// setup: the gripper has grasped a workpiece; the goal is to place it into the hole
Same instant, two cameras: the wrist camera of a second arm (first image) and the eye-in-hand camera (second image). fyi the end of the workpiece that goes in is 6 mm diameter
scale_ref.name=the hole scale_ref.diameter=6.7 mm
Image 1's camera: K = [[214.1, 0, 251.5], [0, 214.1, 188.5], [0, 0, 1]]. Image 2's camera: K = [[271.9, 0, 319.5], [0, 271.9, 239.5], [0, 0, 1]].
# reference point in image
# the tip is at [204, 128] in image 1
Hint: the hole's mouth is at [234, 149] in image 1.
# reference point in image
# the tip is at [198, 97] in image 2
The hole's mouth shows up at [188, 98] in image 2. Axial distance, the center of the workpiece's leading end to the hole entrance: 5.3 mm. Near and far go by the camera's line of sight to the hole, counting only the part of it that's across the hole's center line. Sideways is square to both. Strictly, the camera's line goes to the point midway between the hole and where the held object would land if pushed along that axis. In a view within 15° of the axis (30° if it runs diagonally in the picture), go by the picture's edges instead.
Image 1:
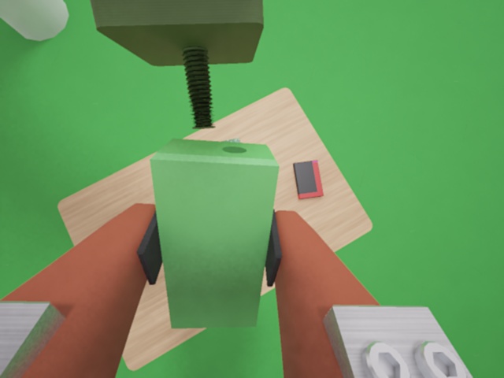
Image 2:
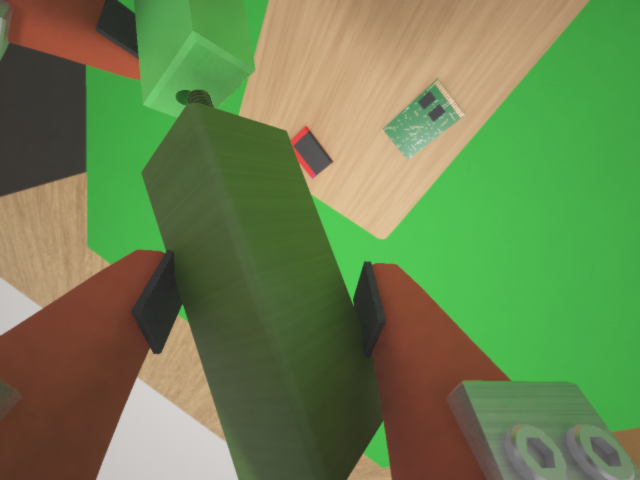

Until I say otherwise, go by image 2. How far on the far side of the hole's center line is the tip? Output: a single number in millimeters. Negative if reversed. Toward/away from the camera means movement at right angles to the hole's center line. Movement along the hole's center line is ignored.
-7

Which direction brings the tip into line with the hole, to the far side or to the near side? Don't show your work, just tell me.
Far side
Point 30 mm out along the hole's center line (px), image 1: [241, 10]
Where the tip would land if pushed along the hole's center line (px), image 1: [204, 149]
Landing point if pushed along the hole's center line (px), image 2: [196, 79]
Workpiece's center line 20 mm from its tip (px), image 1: [193, 34]
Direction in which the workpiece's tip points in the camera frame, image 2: [-0.36, -0.92, 0.14]
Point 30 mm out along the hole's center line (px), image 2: [199, 194]
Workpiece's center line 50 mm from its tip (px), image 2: [259, 272]

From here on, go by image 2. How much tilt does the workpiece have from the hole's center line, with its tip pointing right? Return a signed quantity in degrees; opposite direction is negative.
-10

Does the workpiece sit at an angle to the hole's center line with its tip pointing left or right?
Left

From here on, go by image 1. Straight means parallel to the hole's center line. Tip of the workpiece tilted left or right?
Right

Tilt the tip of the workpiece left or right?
Left
